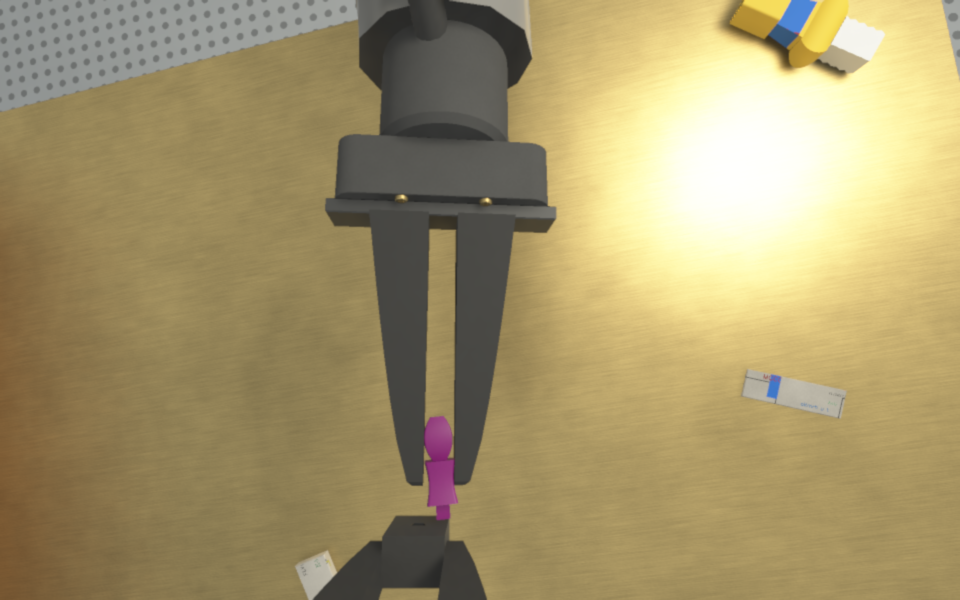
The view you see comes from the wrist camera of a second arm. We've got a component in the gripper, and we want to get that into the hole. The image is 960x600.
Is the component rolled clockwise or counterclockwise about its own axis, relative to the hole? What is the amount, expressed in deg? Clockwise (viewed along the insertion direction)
Unclear from this view: somewhere between 6.0° clockwise and 28.0° counterclockwise. I'd look again from closer, or from another side.
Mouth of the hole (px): [418, 524]
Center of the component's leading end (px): [443, 518]
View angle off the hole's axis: 75.0°
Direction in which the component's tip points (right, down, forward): [0.09, 0.97, -0.22]
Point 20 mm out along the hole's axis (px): [419, 466]
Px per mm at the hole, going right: 2.7
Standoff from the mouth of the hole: 2 mm
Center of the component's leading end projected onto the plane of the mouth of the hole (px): [443, 523]
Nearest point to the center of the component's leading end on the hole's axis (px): [418, 519]
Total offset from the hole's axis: 9 mm
